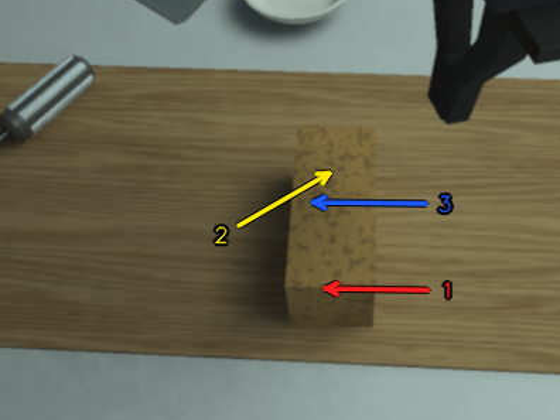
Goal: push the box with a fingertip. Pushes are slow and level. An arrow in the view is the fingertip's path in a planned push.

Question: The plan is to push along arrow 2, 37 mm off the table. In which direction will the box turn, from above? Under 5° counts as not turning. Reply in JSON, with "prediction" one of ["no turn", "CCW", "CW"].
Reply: {"prediction": "CW"}
